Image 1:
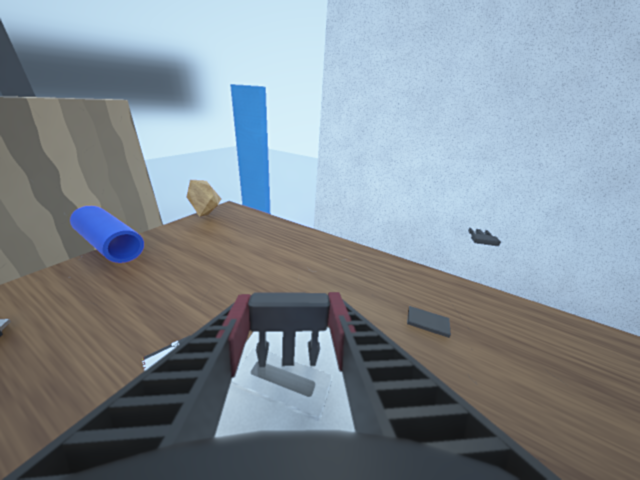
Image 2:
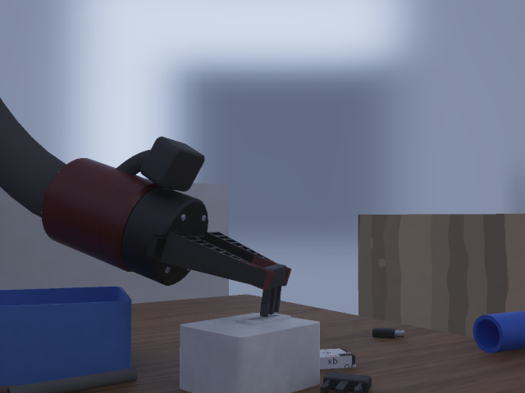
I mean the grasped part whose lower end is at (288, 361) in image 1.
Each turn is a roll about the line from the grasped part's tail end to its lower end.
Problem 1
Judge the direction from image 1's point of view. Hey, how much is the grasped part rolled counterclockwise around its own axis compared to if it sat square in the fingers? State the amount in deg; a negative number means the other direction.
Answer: 0.2

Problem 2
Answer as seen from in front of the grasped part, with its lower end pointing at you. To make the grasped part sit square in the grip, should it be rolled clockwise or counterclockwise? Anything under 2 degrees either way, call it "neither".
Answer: neither
